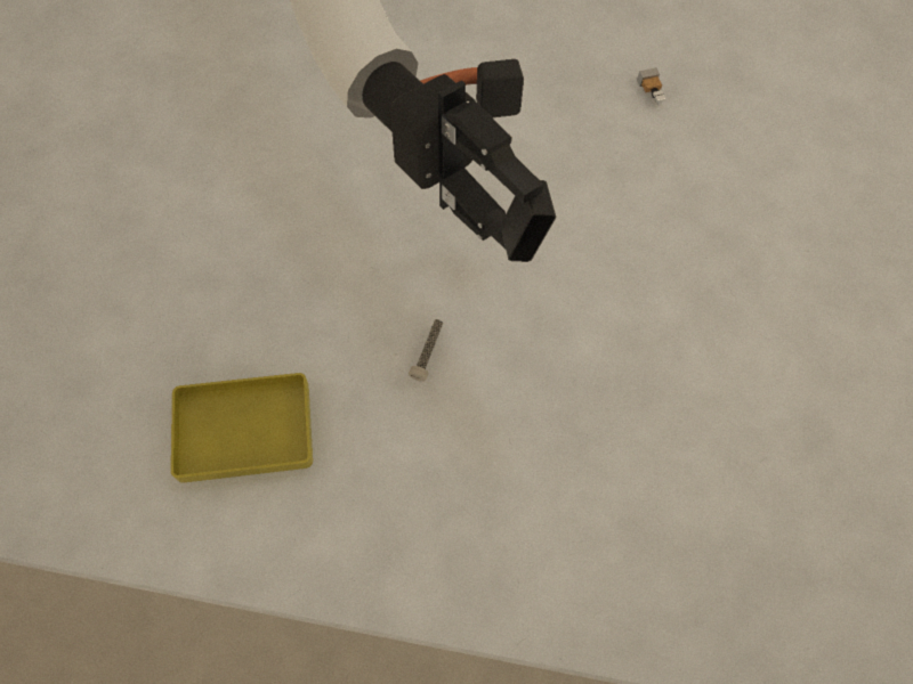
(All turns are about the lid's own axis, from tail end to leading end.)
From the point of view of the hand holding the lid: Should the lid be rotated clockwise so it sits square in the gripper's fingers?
yes
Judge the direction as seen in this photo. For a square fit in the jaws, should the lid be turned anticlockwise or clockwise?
anticlockwise
